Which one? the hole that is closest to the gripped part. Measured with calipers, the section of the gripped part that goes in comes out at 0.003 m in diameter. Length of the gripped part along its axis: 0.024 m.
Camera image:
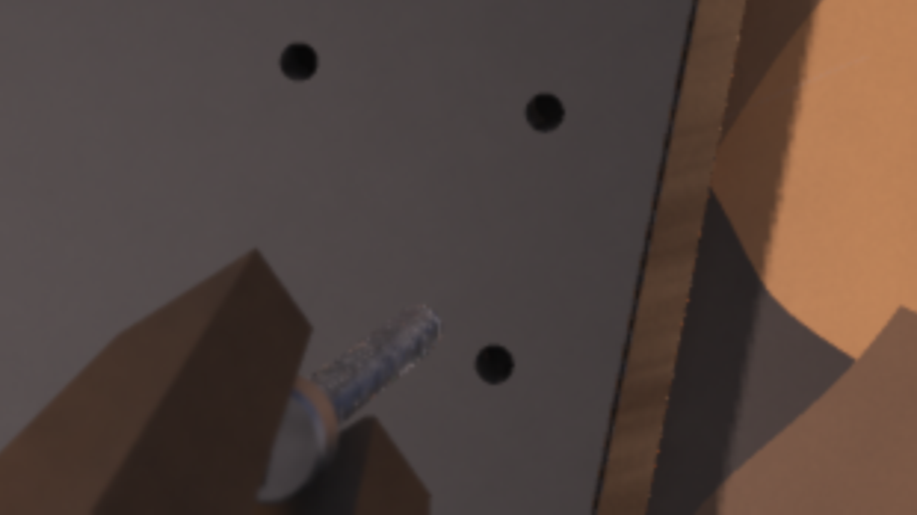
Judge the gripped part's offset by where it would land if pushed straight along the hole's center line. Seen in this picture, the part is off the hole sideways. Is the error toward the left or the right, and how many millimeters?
Toward the right, 5.9 mm

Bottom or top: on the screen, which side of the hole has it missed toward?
top

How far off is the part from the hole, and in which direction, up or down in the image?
2.9 mm up

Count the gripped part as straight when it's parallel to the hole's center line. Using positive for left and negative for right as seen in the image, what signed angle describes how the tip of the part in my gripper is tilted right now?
-5°

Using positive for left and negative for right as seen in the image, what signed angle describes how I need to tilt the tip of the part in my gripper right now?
5°

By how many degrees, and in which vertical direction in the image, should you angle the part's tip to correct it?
4° up
